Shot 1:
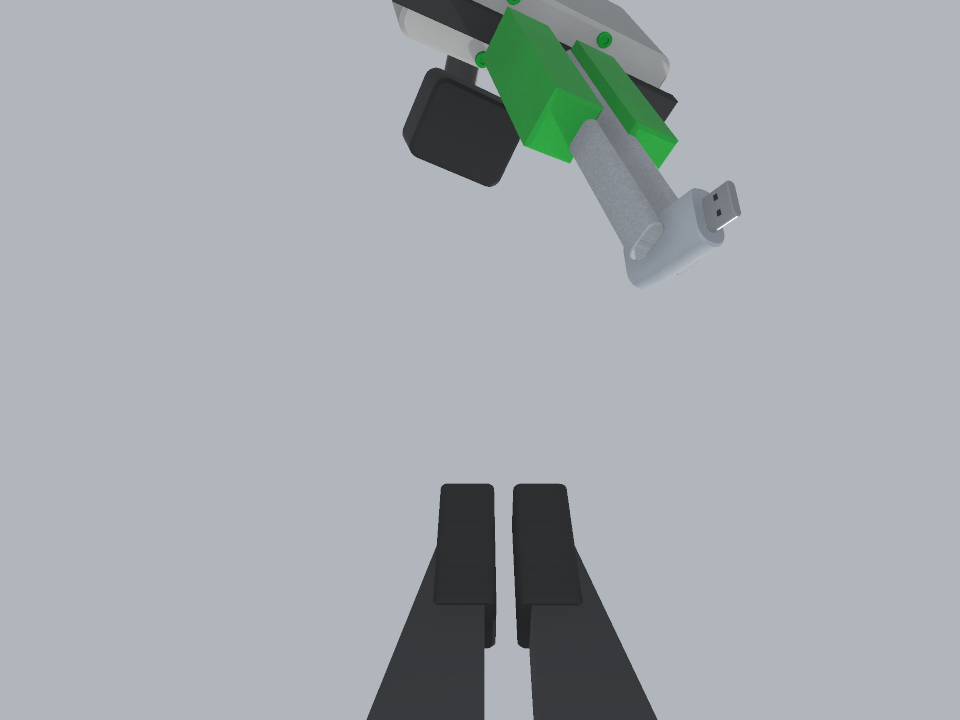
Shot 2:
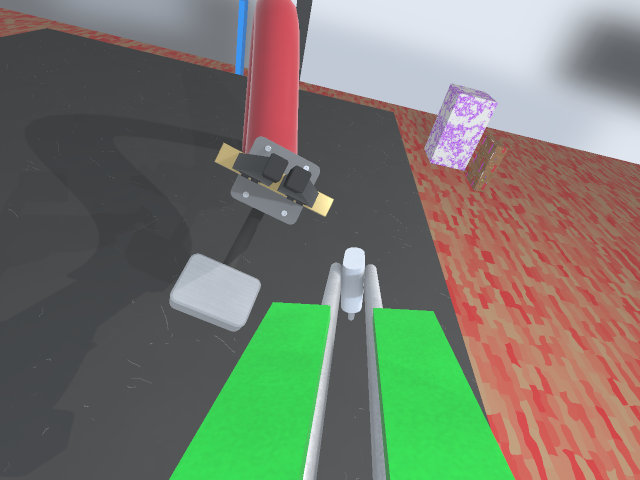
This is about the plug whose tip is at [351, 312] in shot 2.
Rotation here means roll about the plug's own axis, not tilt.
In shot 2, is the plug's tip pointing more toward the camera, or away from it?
Away
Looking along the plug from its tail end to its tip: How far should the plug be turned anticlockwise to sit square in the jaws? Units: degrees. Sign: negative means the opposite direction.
4
